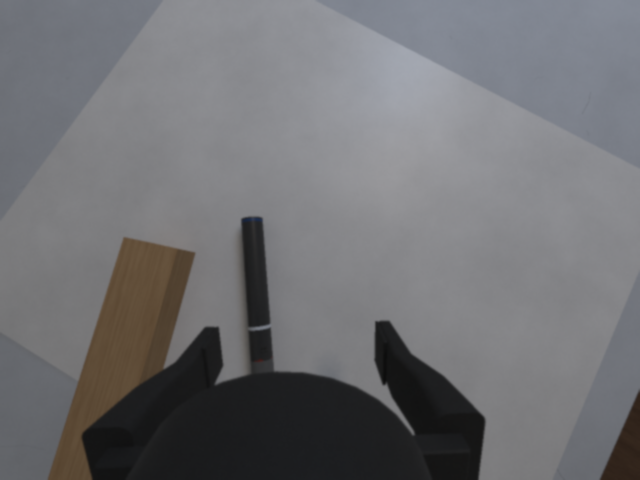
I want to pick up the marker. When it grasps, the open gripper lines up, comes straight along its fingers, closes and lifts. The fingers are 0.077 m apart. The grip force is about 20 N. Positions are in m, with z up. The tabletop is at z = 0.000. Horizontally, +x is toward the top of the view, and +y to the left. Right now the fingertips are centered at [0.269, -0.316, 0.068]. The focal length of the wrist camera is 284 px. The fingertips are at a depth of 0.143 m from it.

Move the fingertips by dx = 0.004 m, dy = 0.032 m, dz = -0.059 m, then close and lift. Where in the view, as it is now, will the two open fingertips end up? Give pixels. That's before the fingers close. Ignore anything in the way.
[204, 319] and [313, 316]

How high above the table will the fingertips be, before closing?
0.009 m

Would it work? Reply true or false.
true

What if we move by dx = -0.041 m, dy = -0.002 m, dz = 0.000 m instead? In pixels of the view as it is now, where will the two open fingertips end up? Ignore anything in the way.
[221, 434] and [380, 428]

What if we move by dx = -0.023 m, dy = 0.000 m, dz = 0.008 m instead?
[213, 402] and [379, 396]

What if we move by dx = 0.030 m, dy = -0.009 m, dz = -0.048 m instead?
[260, 284] and [372, 280]
